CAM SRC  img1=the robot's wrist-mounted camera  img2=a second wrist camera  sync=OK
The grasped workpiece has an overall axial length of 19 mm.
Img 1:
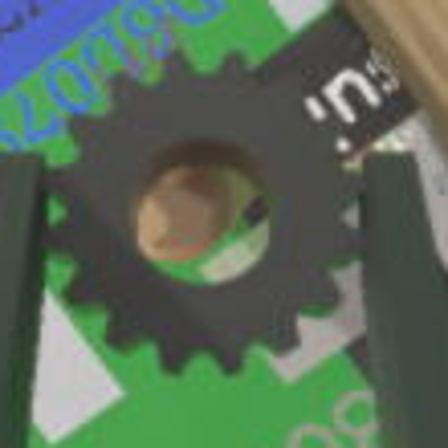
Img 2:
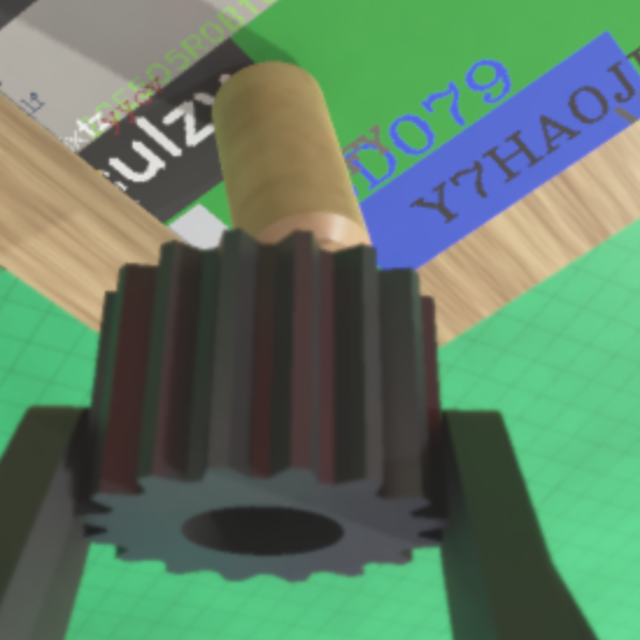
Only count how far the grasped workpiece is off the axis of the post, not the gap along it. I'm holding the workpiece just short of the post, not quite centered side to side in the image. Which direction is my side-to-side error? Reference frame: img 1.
Rightward.
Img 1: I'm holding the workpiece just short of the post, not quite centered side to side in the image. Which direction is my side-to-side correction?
Leftward.
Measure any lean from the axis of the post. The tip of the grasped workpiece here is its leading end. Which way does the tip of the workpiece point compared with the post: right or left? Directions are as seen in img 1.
Left
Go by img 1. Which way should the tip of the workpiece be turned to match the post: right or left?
Right
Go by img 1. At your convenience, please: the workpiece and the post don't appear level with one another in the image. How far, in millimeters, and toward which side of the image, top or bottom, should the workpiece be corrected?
Toward the top, 1.3 mm
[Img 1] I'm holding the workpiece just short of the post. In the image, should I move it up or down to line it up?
up
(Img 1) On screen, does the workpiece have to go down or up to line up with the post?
Up
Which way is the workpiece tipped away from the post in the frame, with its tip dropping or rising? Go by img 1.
dropping
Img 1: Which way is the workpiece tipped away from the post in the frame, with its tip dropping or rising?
dropping
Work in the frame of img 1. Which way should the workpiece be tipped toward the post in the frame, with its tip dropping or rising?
rising
